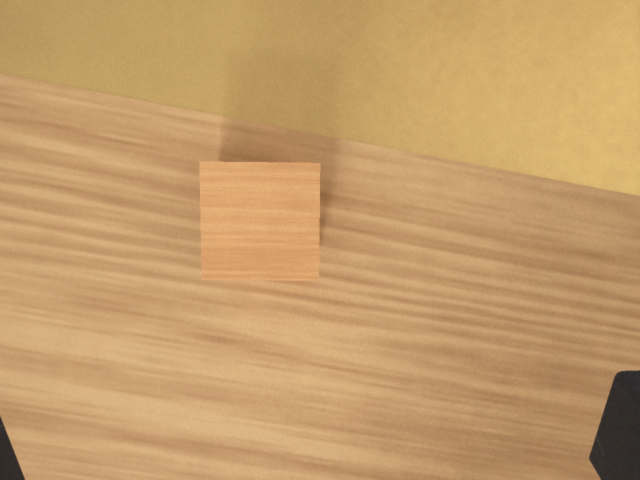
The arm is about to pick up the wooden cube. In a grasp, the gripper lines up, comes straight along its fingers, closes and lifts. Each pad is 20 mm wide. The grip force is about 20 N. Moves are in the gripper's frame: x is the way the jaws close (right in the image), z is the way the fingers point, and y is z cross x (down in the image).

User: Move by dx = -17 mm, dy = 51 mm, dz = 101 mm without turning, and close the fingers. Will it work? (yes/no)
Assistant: no

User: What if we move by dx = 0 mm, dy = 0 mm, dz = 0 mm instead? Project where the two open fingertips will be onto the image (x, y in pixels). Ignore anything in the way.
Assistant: (10, 440) and (600, 418)
